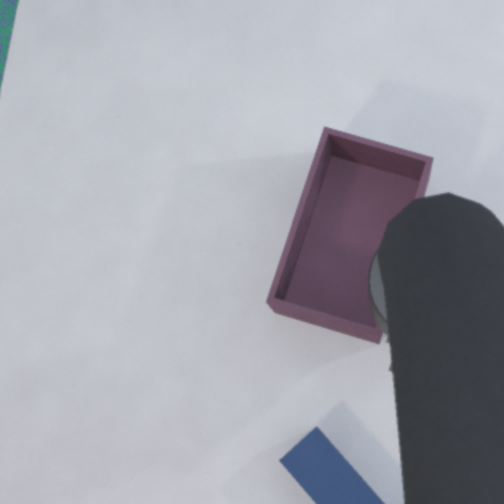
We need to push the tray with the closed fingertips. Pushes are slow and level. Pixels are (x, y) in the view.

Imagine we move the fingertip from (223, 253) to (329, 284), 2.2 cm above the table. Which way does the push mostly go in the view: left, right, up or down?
right

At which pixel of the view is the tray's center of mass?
(352, 239)

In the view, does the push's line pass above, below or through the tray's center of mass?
Below it

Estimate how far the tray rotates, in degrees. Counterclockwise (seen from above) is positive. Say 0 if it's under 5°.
22
